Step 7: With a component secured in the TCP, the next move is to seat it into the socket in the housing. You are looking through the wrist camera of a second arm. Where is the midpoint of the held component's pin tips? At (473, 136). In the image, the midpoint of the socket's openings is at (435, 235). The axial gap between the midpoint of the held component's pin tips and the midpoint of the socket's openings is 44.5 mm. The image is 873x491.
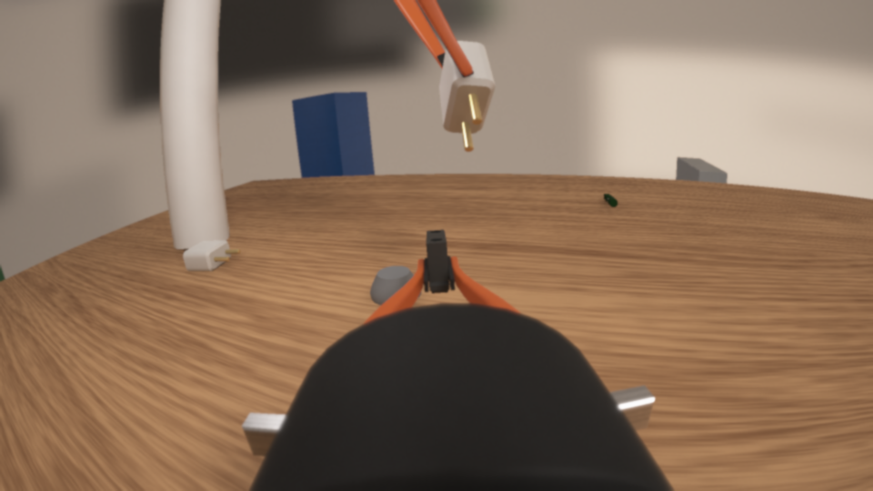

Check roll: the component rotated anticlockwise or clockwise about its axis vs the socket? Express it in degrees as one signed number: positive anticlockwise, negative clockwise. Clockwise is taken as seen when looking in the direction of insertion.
+9

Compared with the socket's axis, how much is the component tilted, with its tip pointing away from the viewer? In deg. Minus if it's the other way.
-39

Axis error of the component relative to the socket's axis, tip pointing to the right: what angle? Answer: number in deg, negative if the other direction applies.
+2

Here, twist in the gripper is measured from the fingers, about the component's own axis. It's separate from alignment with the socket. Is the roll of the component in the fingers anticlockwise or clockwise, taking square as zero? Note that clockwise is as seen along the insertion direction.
Anticlockwise
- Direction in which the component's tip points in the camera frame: [0.06, 0.89, -0.45]
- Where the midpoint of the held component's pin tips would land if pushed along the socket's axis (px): (478, 232)
